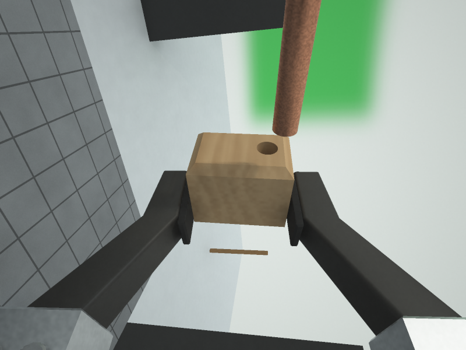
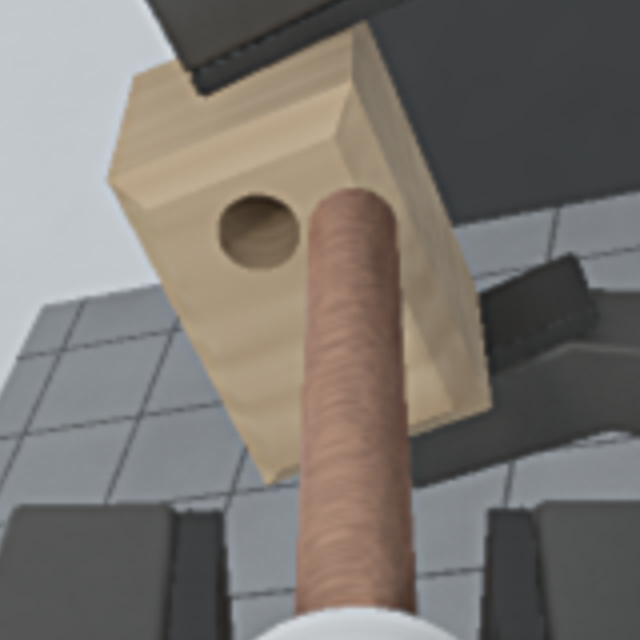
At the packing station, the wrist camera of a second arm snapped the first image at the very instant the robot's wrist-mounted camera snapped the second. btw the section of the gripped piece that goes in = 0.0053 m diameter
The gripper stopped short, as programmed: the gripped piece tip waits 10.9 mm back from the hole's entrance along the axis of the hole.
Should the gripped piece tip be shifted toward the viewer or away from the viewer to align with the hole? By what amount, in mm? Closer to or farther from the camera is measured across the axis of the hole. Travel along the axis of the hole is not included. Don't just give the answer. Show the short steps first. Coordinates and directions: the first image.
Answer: The first image: tip at (284, 129), hole at (267, 148)
The second image: tip at (353, 228), hole at (258, 232)
Let g be the gap along the axis, d the offset away from the first image's camera, and s the offset to the right in the first image
s ≈ 3.5 mm
In the first image it looks 4.1 mm out along the axis: 0.8 g + 0.6 d - 0.02 s = 4.1
In the second image it looks 5.6 mm across the axis (right is positive): -0.92 d - 0.39 s = 5.6
Solving: g = 10.9 mm, d = -7.6 mm
So: away, 7.6 mm
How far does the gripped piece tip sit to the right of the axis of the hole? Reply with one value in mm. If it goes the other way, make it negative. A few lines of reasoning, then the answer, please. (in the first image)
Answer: Tip at (284, 129), hole at (267, 148)
Gap along the axis ≈ 10.9 mm
Pushed straight in, it lands at (279, 168)
Its miss has a component of 14.2 px to the right
Scale that way ≈ 4.04 px/mm
Offset = 14.2 / 4.04 = 3.5 mm
So: 3.5
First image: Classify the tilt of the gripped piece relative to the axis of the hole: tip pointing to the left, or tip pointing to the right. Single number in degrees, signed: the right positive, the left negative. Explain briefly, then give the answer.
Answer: Tip at (284, 129)
20 mm back along its center line: (300, 22)
If it were straight, that would be at (300, 22)
The difference has a component of 0.0 px to the left
At about 6.41 px/mm, that's 0.0 / 6.41 = 0.0 mm
Its back end leans asin(0.0 / 20) = 0° that way
So: 0
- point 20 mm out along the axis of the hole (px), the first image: (274, 71)
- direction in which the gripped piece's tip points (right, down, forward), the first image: [0.01, 0.73, 0.68]
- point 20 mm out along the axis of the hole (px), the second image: (244, 386)
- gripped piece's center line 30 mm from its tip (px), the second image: (355, 514)
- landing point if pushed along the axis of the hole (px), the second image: (352, 154)
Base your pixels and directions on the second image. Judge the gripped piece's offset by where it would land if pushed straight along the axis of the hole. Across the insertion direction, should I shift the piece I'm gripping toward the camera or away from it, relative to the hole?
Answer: I should shift it away from the camera.
